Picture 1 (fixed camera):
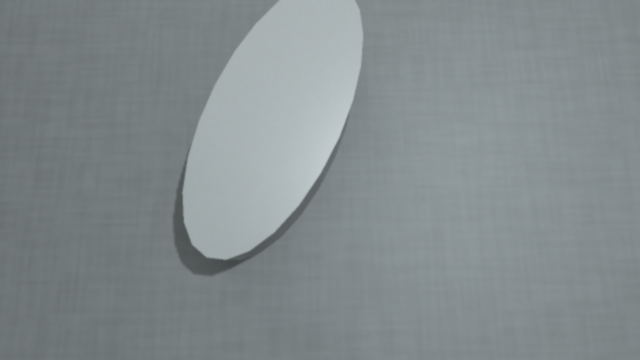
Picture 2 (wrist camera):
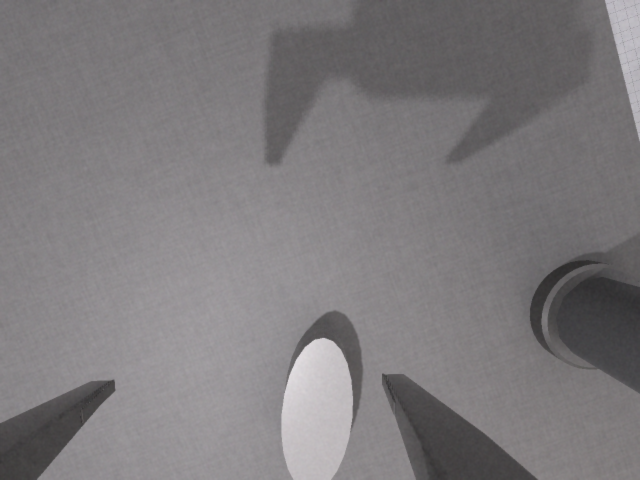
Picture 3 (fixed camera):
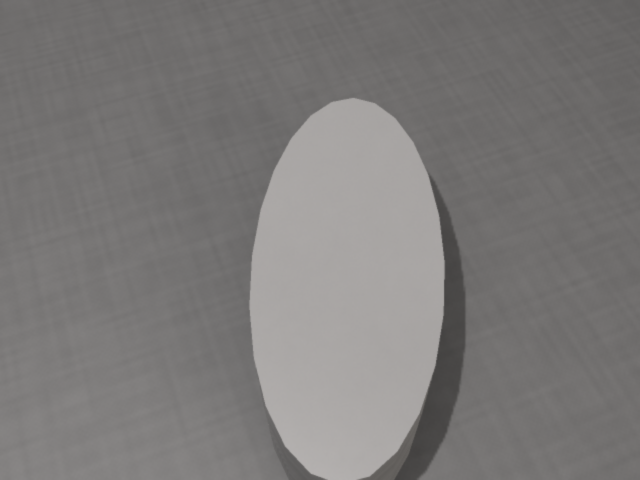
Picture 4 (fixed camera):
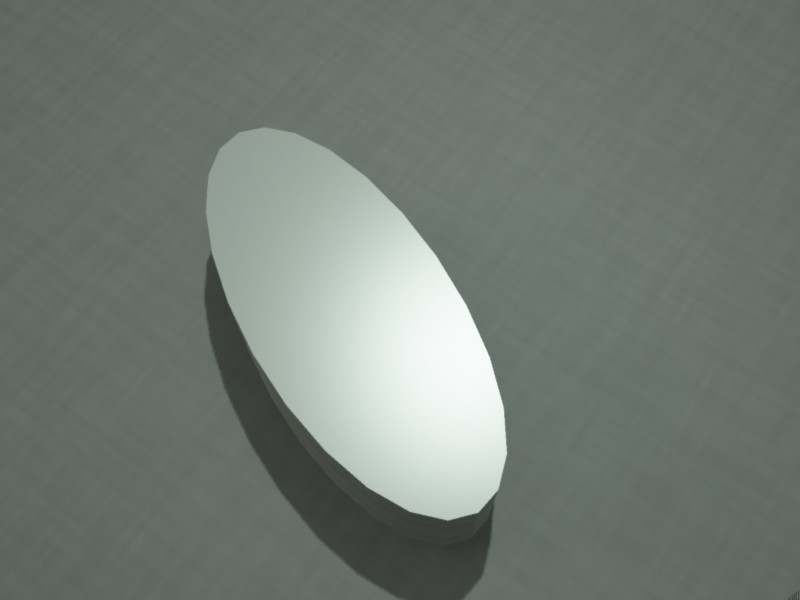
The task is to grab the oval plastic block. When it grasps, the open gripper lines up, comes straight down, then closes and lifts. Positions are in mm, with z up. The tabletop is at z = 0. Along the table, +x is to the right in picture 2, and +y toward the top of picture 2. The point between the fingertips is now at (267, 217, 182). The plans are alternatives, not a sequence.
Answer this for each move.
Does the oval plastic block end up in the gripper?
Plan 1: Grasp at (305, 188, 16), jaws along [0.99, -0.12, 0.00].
No.
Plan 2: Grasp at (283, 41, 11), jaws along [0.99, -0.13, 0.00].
No.
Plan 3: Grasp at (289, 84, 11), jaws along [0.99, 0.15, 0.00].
Yes.
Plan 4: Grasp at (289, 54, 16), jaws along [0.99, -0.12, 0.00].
No.
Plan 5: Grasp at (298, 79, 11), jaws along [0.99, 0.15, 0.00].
Yes.
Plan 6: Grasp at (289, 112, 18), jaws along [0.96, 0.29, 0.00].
Yes.
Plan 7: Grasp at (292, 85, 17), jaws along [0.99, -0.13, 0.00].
Yes.
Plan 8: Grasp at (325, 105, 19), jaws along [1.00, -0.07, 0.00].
No.
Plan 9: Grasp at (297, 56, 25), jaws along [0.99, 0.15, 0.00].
No.
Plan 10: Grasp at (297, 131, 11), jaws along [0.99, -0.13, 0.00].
Yes.
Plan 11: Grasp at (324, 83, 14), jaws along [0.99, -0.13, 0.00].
No.
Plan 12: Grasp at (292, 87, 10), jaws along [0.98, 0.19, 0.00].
Yes.
